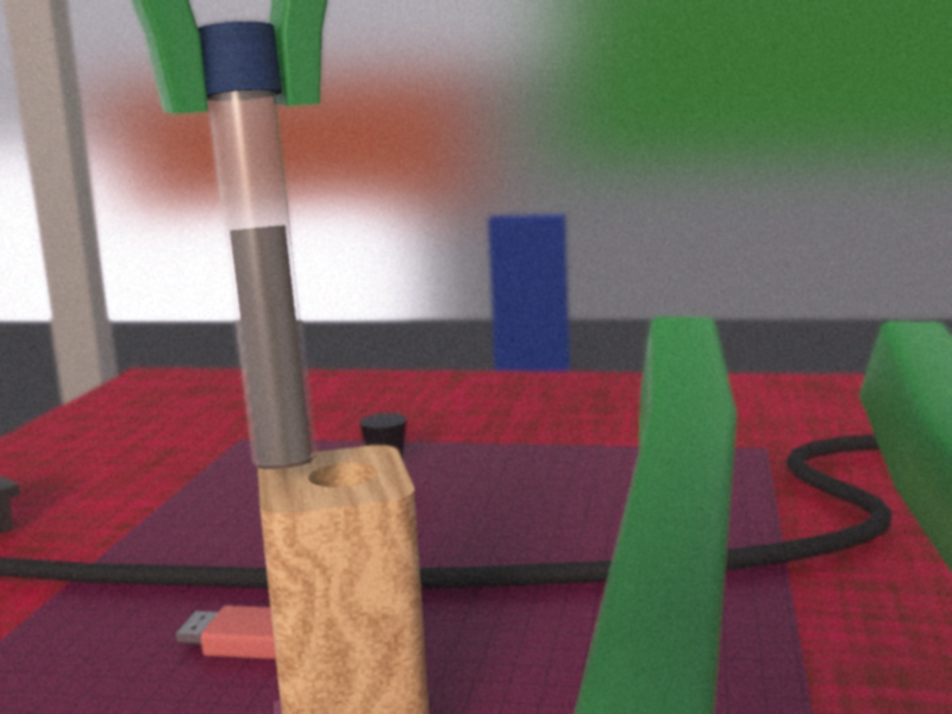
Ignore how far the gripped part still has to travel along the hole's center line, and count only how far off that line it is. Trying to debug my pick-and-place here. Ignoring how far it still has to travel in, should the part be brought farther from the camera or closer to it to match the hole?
Farther

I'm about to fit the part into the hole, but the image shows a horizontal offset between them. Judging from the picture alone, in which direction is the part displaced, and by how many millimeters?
Left, 12.8 mm.

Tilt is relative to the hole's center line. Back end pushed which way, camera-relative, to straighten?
Toward the camera.
